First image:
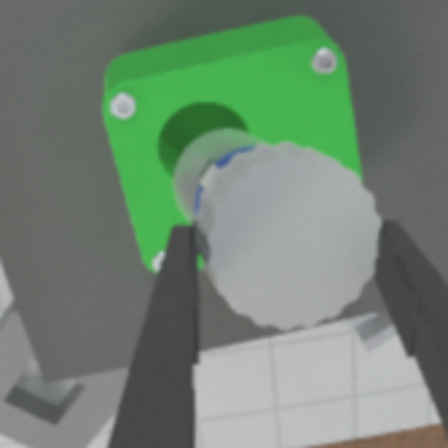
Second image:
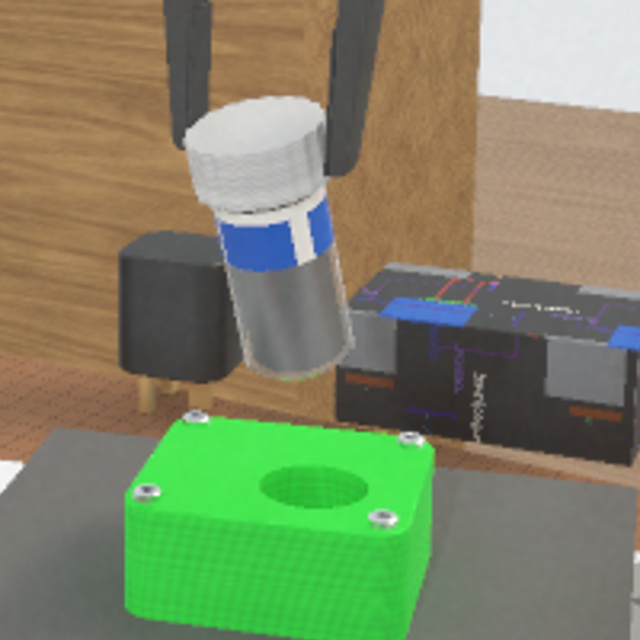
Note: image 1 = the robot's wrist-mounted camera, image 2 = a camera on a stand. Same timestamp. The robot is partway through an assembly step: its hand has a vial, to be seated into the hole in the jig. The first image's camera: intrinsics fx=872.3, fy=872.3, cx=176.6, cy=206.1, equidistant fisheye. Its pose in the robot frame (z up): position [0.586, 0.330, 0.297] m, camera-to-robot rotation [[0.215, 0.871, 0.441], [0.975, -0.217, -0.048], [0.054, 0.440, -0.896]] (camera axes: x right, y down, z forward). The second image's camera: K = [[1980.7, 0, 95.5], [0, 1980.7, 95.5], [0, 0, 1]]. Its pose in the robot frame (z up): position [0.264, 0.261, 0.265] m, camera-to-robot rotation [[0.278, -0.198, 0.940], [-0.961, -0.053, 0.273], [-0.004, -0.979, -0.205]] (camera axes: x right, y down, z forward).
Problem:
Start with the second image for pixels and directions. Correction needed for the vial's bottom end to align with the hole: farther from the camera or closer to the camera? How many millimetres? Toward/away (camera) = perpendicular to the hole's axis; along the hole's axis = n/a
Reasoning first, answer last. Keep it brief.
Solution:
The second image: tip at (300,354), hole at (313,486)
The first image: tip at (225,181), hole at (204,146)
Let g be the gap along the axis, d the offset away from the second image's camera, and s the offset to the right in the second image
s ≈ -3.5 mm
In the second image it looks 28.0 mm out along the axis: 0.92 g + 0.39 d = 28.0
In the first image it looks 8.7 mm out along the axis: 0.39 g + 0.91 d + 0.16 s = 8.7
Solving: g = 31.9 mm, d = -3.5 mm
So: farther, 3.5 mm

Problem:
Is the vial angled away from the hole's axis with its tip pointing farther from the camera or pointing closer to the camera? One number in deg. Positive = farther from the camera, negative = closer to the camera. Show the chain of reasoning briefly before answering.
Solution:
If it were straight, the vial would be seen about 71° from end-on
It's seen about 61° from end-on
Its back end leans 71 - 61 = 10° closer to the camera, so its tip points farther from the camera
So: 10
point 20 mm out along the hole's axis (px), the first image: (211,178)
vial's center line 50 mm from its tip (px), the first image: (289,236)
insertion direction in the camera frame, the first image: [-0.05, -0.44, 0.90]
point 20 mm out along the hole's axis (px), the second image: (315,400)
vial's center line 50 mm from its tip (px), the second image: (258,145)
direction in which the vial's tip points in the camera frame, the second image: [0.21, 0.91, 0.35]
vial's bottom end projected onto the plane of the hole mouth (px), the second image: (297,491)
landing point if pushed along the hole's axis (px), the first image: (212,130)
